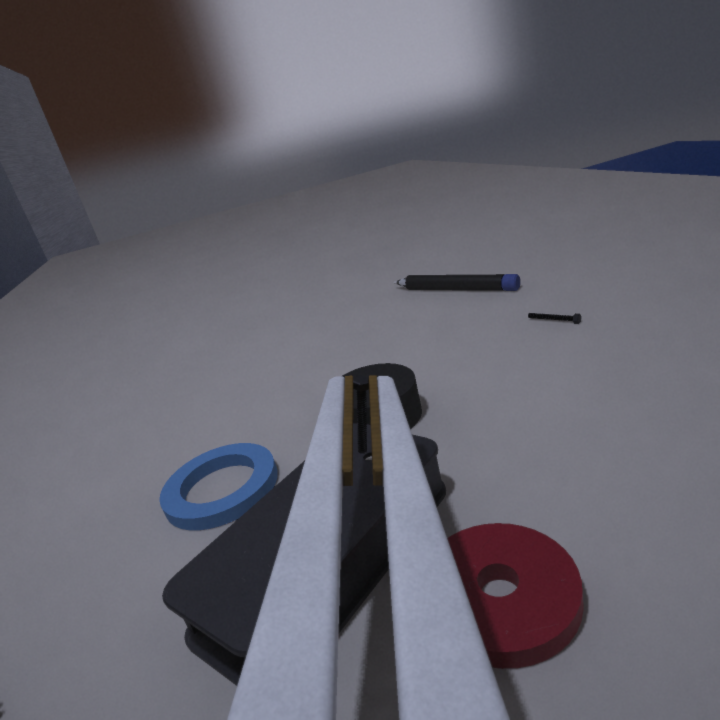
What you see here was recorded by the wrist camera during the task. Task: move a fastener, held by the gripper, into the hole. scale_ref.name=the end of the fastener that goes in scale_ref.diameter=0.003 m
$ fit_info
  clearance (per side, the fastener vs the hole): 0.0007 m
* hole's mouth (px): x=369, y=456
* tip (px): x=362, y=451
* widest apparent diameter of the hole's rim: 14 px
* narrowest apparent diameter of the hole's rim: 8 px
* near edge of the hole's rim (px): x=370, y=460
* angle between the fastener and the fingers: 90 degrees
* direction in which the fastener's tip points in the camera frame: [0.02, 0.87, 0.49]
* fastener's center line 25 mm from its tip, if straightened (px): x=344, y=382
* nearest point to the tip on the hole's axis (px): x=366, y=444

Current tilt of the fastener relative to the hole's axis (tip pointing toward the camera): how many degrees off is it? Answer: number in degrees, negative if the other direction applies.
-6

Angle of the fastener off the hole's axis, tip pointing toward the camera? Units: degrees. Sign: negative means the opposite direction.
-6

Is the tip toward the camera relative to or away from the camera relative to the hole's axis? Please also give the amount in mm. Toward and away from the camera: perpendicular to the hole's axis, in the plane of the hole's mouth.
toward, 3.0 mm

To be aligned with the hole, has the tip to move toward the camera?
no

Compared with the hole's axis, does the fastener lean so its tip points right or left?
left

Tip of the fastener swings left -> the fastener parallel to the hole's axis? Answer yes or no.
no
